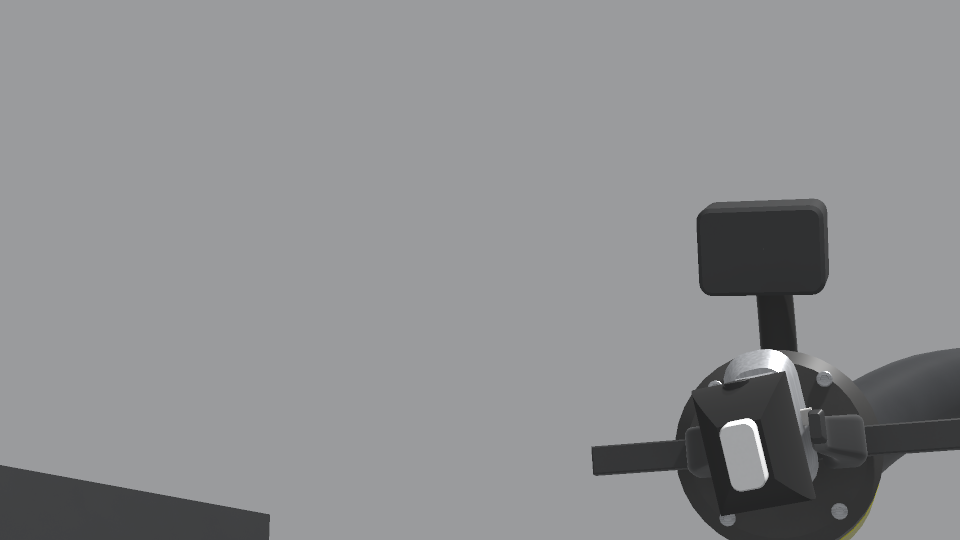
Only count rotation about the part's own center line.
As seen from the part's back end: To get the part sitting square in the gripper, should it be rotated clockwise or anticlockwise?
anticlockwise
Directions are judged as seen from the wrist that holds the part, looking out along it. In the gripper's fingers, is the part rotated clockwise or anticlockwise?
clockwise
